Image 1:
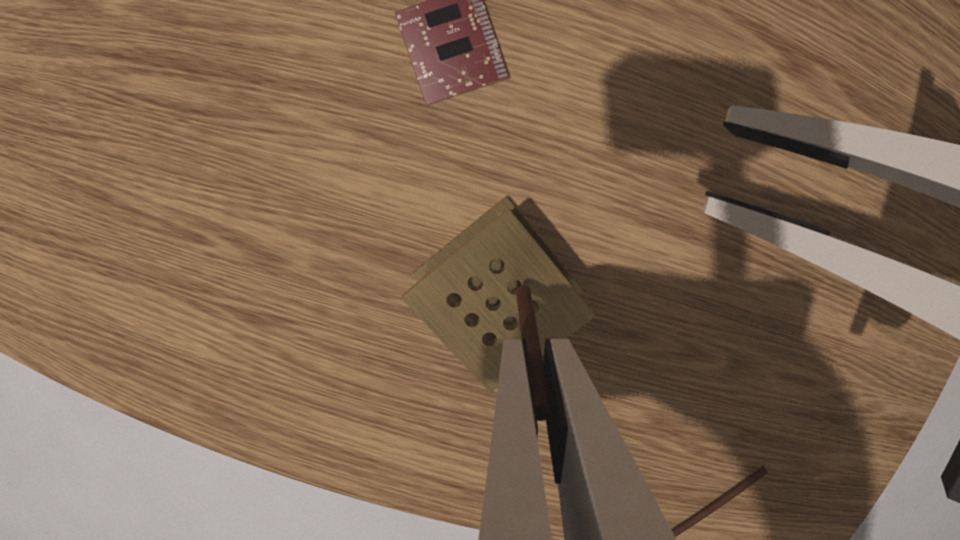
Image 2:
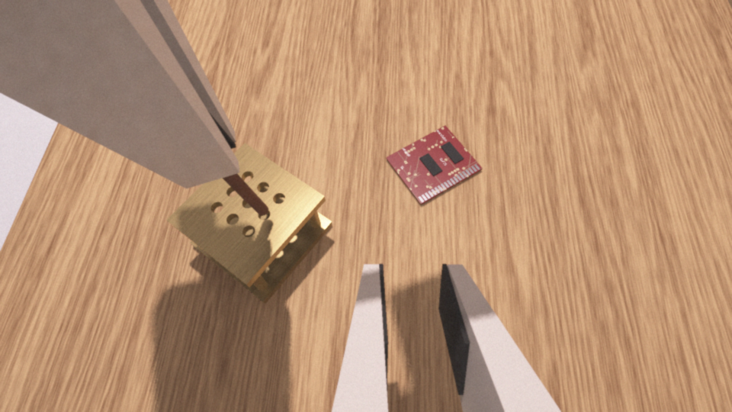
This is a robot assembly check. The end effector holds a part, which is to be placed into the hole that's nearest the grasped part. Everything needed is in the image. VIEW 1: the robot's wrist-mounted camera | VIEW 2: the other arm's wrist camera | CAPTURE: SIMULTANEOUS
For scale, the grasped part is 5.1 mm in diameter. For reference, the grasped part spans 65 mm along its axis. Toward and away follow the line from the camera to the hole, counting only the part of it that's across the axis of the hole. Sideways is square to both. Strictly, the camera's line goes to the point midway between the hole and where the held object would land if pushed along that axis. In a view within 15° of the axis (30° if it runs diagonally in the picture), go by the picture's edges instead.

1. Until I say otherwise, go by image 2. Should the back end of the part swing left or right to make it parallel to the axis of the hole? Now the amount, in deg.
Right, 8°
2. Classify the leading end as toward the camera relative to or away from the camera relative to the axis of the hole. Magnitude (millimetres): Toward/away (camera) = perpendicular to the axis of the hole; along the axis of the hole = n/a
Toward, 2.8 mm
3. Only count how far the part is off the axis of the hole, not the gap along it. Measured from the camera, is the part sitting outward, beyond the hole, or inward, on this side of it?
Inward
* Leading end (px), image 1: [523, 291]
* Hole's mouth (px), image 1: [514, 287]
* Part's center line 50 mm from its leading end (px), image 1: [536, 377]
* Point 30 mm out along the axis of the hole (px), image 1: [518, 318]
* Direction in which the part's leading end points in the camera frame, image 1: [0.00, -0.42, 0.91]
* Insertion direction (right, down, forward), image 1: [0.02, -0.29, 0.96]
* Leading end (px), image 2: [263, 210]
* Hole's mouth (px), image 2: [264, 214]
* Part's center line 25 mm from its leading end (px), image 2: [237, 184]
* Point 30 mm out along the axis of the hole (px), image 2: [245, 180]
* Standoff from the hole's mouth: 8.5 mm
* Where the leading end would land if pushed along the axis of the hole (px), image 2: [267, 218]
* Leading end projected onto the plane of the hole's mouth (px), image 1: [521, 283]
